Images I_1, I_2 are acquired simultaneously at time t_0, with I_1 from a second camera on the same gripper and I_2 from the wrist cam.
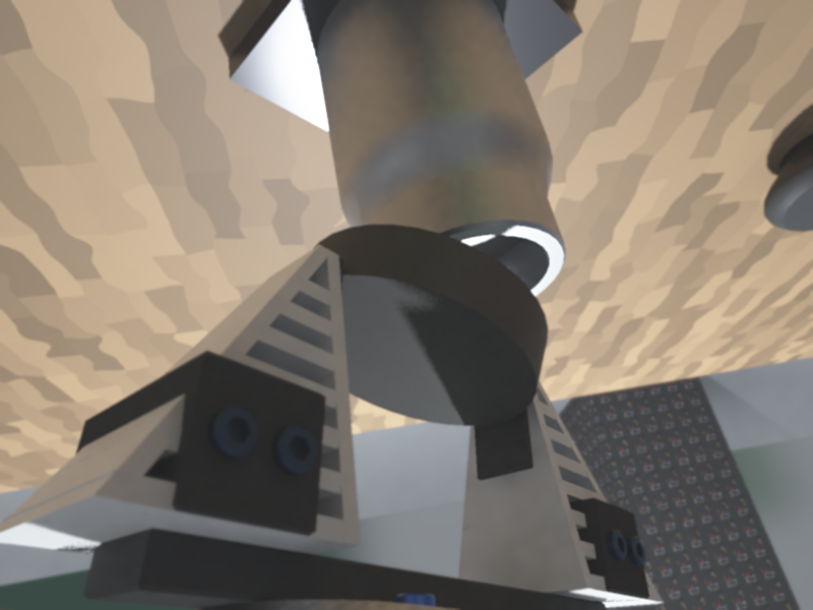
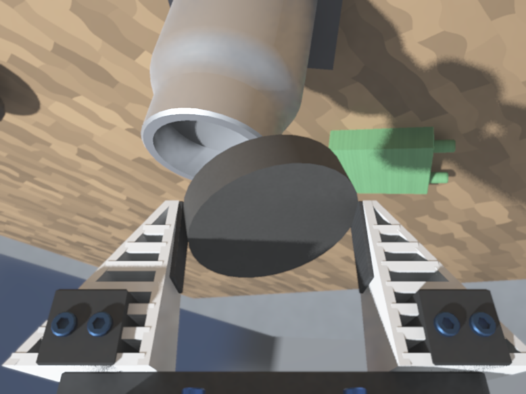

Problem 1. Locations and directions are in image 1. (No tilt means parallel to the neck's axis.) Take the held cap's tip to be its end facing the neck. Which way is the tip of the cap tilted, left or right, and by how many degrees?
Right, 26 degrees
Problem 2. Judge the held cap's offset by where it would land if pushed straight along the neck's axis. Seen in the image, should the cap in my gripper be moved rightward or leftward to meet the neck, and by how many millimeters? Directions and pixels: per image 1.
Rightward, 12.3 mm
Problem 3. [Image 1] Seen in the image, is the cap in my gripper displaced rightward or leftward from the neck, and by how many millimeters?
Leftward, 12.3 mm
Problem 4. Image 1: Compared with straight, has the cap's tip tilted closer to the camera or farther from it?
Farther from the camera.
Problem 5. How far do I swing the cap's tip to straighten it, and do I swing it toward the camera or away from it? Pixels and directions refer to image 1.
12°, toward the camera
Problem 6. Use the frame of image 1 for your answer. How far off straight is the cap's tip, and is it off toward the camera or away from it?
12°, away from the camera
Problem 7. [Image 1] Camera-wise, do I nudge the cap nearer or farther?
farther
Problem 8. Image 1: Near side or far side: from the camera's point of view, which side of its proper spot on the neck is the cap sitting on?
Near side
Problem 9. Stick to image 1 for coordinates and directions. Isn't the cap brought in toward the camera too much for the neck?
Yes
